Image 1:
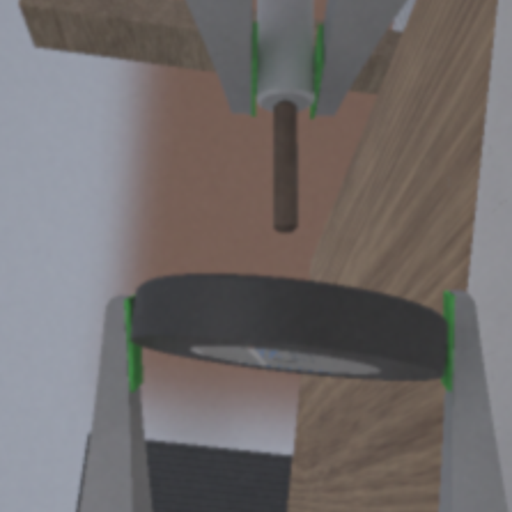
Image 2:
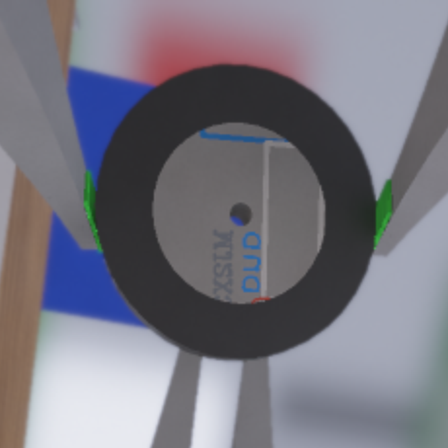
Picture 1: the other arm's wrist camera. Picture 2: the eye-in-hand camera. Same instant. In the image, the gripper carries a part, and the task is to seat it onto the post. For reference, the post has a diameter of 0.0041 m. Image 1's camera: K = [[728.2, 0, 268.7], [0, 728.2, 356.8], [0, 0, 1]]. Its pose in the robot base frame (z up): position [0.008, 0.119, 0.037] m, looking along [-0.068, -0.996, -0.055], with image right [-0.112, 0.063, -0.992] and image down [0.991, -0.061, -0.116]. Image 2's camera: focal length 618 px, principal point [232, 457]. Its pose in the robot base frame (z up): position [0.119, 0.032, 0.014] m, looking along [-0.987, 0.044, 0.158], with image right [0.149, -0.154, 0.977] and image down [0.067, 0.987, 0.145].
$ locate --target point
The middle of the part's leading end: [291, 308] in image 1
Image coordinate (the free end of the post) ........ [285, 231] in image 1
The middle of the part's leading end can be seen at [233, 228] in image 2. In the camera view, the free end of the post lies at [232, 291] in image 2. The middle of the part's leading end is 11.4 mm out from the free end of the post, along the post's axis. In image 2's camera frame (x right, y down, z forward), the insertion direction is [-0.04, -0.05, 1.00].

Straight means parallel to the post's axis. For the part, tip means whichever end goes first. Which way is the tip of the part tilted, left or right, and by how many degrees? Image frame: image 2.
Left, 6.5 degrees
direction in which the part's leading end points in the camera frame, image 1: [0.12, -0.99, 0.09]
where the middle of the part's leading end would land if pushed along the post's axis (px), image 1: [291, 245]
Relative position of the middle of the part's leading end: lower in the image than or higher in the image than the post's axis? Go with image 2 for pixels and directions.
higher
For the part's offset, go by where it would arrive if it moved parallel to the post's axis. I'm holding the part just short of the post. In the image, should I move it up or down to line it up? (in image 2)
down
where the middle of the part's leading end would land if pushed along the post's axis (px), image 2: [231, 244]
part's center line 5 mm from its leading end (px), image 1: [288, 336]
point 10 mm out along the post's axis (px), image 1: [285, 291]
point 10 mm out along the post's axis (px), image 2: [234, 281]
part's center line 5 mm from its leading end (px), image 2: [237, 221]
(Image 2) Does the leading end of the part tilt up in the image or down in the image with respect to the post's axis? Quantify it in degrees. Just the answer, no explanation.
up, 2.3°
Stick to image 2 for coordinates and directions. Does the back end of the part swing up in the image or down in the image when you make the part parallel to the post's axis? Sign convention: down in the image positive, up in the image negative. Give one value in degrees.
-2.3
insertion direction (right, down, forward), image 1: [0.00, -1.00, 0.06]
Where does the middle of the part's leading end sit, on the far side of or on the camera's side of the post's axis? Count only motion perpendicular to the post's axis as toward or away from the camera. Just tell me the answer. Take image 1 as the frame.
far side
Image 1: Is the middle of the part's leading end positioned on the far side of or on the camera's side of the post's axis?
far side
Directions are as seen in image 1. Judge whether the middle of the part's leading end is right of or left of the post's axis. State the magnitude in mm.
right, 1.0 mm
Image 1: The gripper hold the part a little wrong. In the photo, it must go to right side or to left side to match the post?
Left side
